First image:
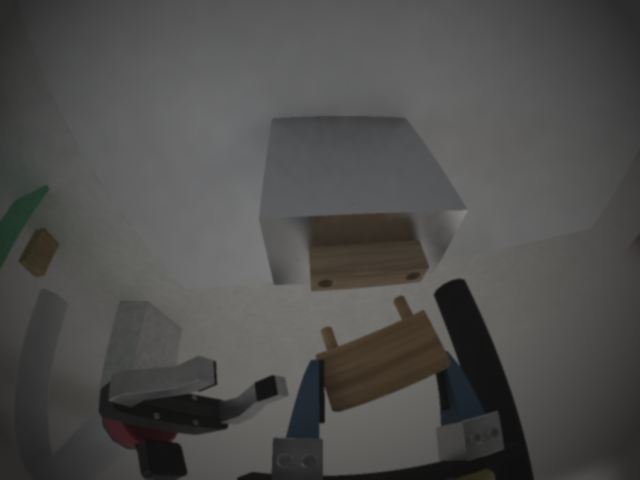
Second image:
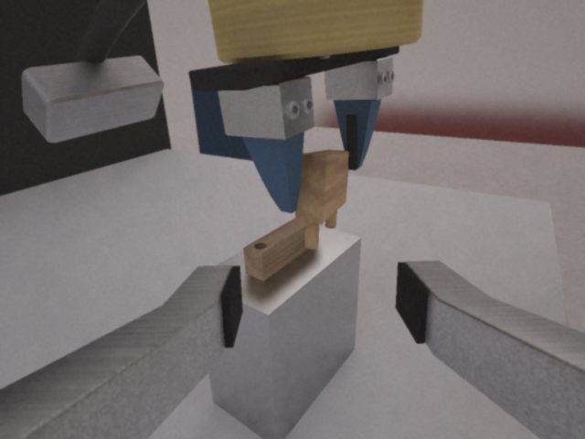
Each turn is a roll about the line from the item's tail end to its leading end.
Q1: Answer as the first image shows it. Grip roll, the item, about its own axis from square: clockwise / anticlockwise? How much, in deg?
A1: Anticlockwise, 18°
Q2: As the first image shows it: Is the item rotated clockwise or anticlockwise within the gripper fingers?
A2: Anticlockwise
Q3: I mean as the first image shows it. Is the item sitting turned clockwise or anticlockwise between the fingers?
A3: Anticlockwise
